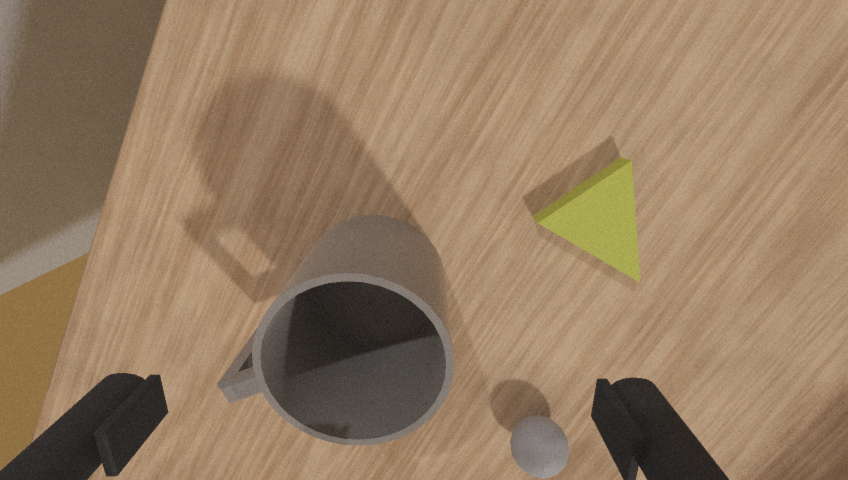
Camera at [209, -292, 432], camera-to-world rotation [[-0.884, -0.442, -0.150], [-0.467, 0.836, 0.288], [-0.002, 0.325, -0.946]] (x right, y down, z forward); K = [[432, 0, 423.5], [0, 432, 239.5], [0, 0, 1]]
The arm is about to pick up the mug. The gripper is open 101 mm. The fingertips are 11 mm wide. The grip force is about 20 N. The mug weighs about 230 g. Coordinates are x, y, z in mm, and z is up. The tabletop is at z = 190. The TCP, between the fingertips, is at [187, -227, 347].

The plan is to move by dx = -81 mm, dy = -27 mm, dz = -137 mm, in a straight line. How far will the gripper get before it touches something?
About 85 mm
